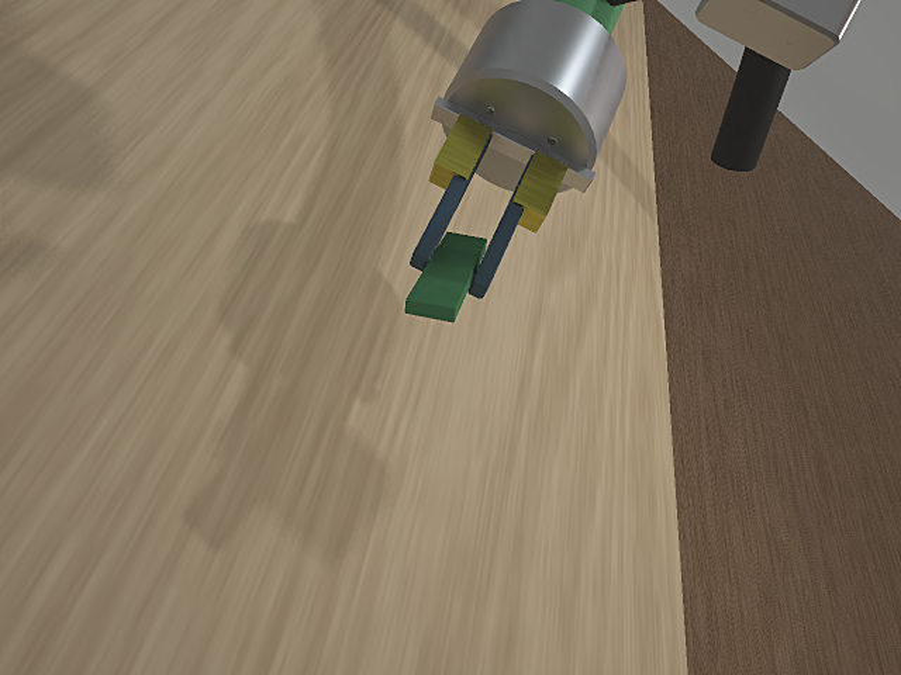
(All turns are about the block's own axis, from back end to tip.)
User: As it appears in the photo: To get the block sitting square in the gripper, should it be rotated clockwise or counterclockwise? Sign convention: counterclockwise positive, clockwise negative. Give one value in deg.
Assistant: -16

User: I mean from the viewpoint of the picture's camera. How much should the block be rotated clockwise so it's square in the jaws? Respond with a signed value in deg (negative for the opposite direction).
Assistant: 16

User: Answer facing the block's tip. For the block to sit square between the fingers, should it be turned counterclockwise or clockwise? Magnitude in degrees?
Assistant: 16 deg clockwise

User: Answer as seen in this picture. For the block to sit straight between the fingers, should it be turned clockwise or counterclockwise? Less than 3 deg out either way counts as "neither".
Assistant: clockwise
